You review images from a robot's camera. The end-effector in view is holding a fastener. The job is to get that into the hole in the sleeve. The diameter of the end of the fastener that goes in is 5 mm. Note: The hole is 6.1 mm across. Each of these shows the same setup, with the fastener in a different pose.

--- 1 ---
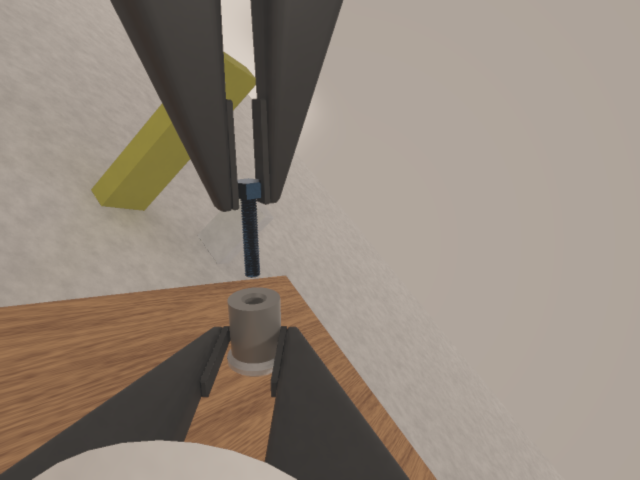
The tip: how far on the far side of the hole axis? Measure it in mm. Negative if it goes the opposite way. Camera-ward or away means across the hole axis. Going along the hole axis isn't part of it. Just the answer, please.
0.0
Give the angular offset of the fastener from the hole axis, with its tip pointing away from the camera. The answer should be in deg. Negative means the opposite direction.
0
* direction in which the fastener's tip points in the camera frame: [0.00, 0.94, 0.33]

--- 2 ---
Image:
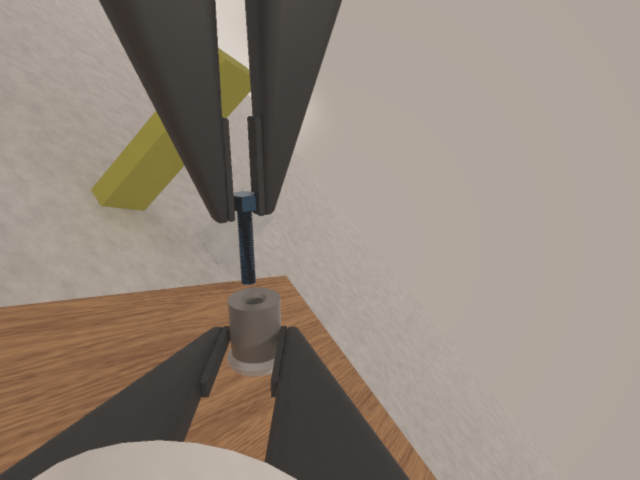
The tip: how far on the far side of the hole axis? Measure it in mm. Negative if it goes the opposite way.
6.2
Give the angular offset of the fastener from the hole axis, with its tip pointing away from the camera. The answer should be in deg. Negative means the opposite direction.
0
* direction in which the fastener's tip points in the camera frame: [0.00, 0.94, 0.34]

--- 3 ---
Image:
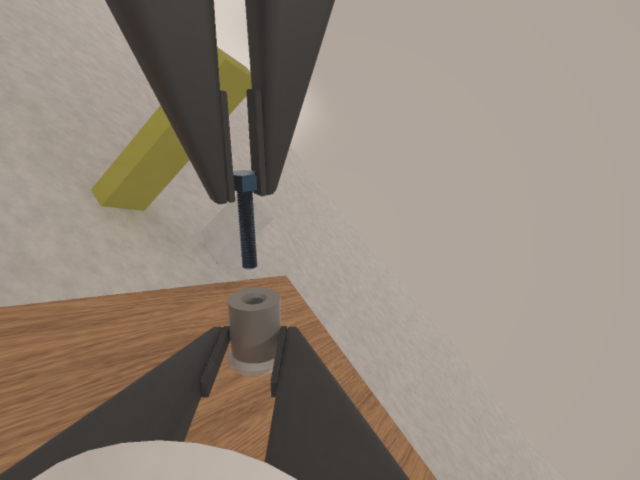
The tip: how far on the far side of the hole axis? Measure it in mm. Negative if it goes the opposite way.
1.3
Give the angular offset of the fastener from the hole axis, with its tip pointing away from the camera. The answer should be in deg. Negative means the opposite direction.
2
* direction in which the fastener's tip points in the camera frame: [0.00, 0.93, 0.37]

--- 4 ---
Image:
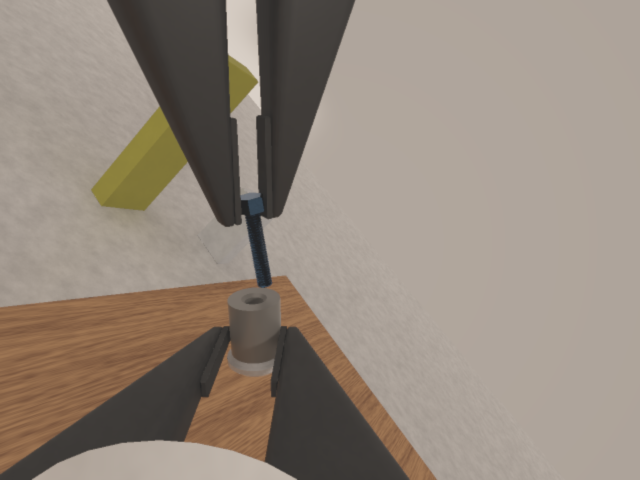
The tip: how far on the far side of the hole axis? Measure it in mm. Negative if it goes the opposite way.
2.2
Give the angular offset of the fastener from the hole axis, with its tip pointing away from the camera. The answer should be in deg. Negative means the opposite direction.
3
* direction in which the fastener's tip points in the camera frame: [0.11, 0.91, 0.39]

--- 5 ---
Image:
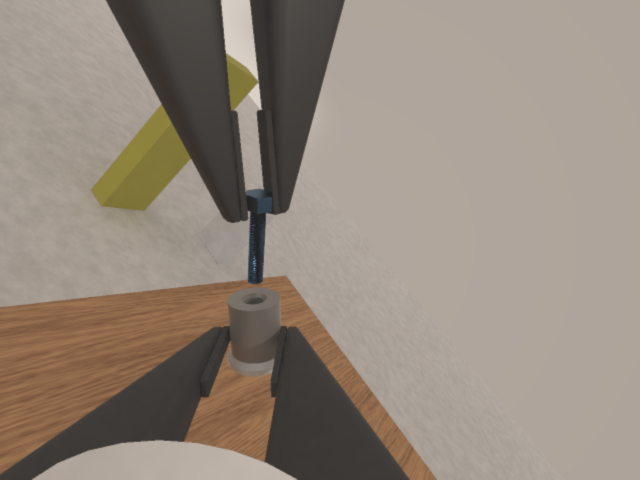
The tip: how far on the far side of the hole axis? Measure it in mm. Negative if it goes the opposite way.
1.2
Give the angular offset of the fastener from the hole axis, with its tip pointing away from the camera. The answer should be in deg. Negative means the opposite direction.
9
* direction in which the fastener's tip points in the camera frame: [-0.11, 0.88, 0.46]
